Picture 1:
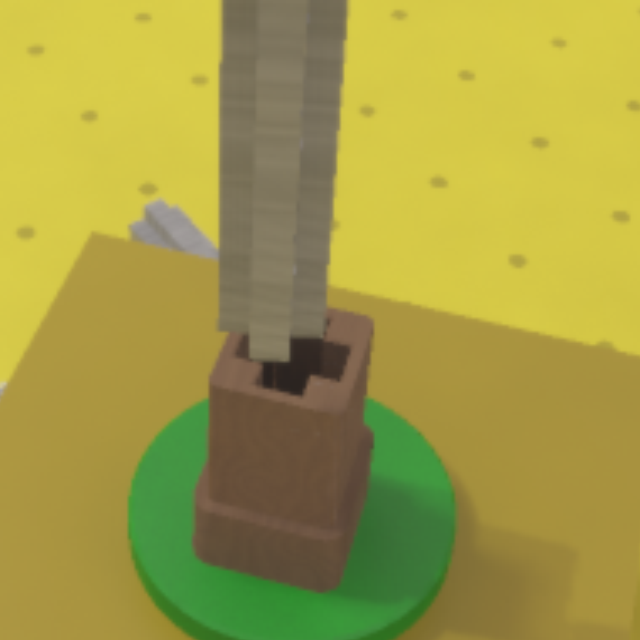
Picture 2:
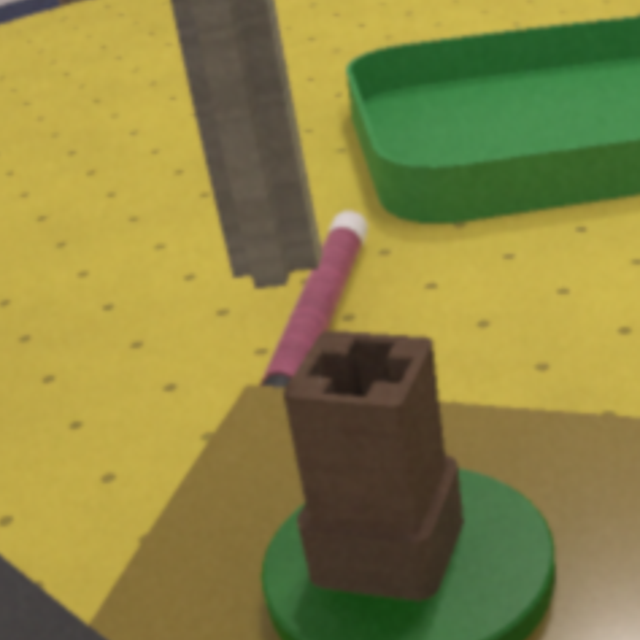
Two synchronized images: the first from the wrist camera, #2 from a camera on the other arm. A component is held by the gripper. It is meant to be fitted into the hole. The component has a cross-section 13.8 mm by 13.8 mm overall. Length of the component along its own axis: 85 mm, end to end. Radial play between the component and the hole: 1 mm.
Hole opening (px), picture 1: (293, 349)
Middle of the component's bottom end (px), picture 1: (272, 321)
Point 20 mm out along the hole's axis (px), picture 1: (300, 250)
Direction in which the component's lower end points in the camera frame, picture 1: [-0.05, 0.73, 0.68]
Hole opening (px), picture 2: (359, 366)
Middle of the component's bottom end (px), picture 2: (278, 267)
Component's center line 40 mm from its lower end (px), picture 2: (227, 23)
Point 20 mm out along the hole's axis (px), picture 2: (343, 256)
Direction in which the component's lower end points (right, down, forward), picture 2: [0.09, 0.84, 0.54]
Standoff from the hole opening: 17 mm
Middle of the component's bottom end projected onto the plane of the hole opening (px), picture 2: (294, 359)
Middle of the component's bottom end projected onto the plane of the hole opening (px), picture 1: (267, 407)
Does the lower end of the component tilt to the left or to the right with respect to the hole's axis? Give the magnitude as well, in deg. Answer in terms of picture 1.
0 degrees
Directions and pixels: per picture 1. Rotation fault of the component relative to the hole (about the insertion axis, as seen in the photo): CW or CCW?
CCW
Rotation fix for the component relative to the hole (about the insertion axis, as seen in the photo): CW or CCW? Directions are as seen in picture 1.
CW
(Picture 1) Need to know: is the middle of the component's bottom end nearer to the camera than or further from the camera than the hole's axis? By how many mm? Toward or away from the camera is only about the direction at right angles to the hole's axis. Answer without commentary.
Nearer, 11 mm
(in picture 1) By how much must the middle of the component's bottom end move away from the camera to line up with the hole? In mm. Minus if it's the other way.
11
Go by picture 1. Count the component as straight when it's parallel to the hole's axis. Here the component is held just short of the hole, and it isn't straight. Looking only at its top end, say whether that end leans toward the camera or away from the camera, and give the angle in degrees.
Toward the camera, 3°
